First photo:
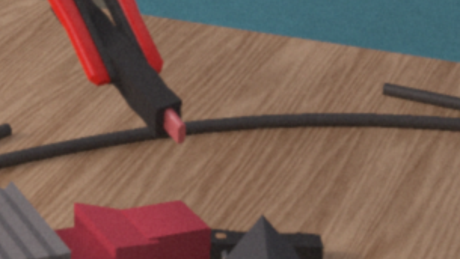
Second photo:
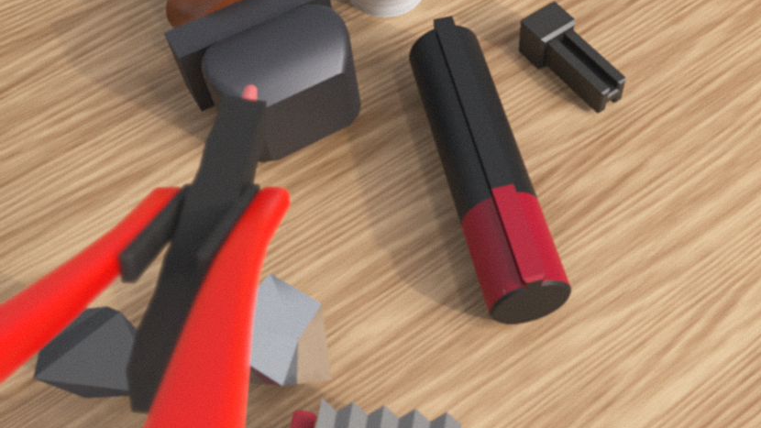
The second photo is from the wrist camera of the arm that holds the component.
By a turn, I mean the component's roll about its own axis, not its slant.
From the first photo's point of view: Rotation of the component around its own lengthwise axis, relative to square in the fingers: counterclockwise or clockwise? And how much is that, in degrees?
Counterclockwise, 10°

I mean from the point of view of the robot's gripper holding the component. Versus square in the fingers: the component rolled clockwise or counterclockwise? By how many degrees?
Clockwise, 10°

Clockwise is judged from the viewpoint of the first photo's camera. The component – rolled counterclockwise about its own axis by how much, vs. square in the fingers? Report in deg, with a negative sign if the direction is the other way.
+10

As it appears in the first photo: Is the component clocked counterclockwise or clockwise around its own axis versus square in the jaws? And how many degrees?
Counterclockwise, 10°
